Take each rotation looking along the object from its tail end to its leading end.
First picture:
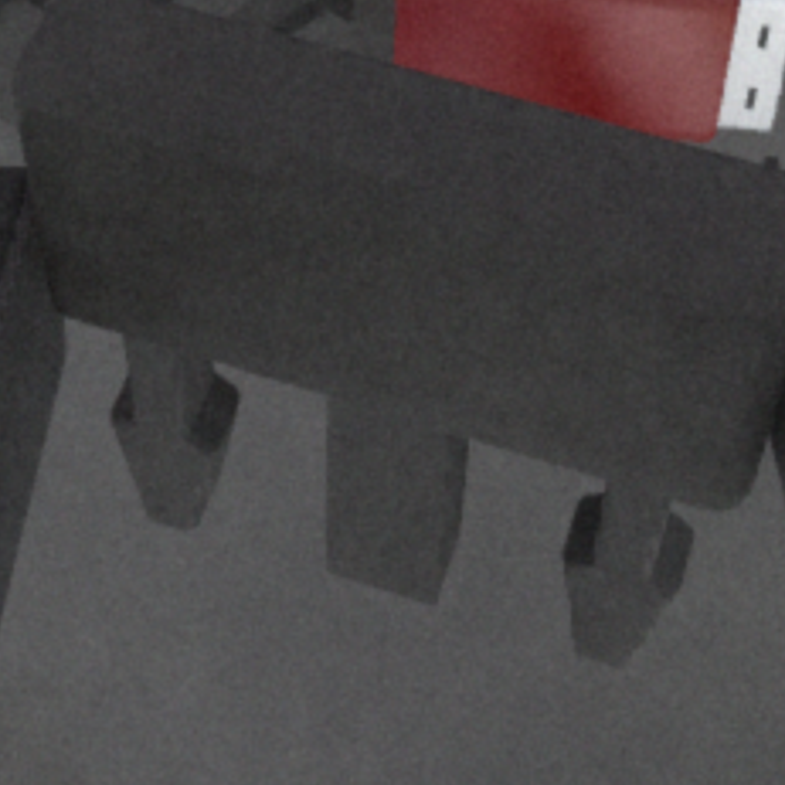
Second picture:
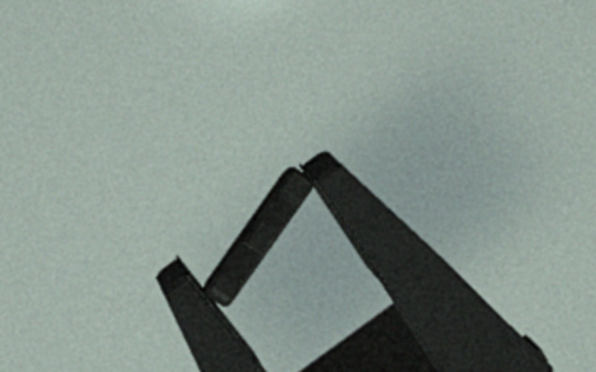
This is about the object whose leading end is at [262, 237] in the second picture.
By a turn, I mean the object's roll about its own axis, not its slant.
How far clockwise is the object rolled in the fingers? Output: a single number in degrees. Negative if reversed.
18.2
